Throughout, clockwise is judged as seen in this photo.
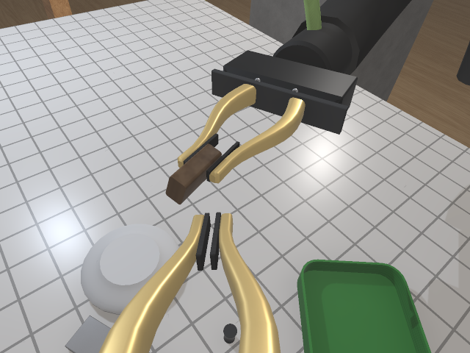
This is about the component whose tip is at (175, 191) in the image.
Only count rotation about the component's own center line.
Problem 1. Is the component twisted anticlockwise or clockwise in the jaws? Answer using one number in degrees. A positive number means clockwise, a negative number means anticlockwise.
19

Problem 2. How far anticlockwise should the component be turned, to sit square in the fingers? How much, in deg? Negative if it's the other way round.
19
